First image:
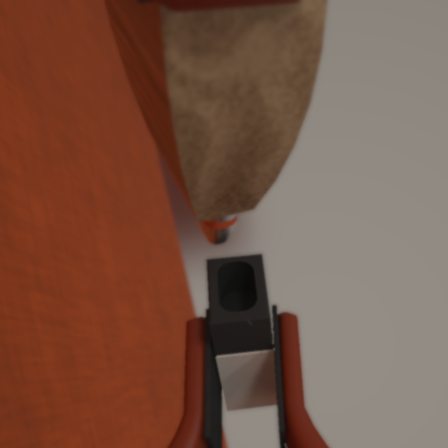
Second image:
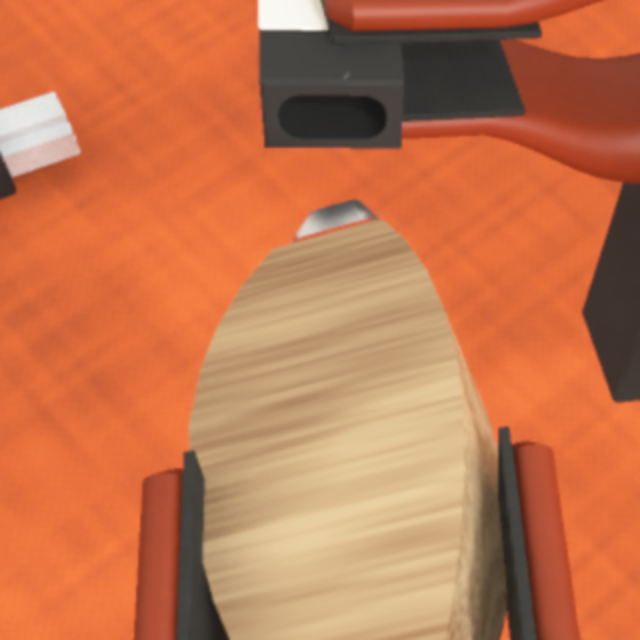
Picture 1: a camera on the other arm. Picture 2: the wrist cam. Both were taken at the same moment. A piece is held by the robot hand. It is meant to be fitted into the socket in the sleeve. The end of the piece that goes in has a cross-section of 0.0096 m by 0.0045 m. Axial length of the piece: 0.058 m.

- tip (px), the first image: [212, 230]
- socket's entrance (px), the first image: [236, 285]
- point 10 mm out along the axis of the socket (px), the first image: [229, 235]
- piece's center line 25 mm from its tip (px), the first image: [206, 53]
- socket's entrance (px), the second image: [332, 117]
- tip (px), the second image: [337, 214]
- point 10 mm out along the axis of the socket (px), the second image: [336, 189]
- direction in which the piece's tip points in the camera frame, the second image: [-0.13, -0.80, 0.59]
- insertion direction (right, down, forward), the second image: [-0.10, -0.85, 0.51]
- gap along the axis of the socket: 11.3 mm
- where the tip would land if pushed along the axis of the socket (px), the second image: [334, 134]
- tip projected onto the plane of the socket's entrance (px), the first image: [222, 287]
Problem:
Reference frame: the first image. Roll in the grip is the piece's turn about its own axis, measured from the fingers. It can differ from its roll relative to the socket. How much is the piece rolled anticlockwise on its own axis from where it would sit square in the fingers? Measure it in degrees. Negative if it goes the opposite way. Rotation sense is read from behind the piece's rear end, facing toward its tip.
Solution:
+14
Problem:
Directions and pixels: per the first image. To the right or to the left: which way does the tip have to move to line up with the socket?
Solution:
right
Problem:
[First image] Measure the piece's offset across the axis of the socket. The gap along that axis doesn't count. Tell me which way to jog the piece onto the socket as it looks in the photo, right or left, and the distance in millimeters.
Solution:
Right, 2.2 millimeters
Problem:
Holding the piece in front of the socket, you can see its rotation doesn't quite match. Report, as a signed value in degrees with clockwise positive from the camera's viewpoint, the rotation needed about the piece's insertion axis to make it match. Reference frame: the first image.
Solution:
+19 degrees
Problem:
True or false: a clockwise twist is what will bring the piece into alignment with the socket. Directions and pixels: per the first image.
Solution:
True
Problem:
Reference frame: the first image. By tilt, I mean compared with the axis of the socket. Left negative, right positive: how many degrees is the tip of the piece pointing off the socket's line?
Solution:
-6°
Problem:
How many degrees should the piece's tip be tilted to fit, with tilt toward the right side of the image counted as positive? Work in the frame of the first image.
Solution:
6°
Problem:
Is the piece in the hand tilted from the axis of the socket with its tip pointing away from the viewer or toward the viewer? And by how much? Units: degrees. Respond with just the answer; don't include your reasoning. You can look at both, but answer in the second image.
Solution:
away, 6 degrees
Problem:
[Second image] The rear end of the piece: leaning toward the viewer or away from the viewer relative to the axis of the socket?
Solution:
toward
